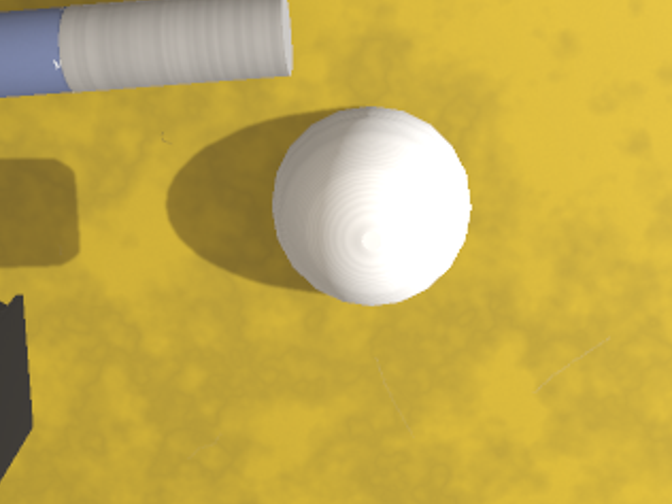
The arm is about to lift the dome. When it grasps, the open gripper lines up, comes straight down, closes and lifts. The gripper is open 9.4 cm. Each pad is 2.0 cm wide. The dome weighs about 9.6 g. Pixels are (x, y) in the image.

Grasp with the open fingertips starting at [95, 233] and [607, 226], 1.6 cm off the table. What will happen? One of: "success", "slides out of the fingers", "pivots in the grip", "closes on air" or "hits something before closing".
slides out of the fingers
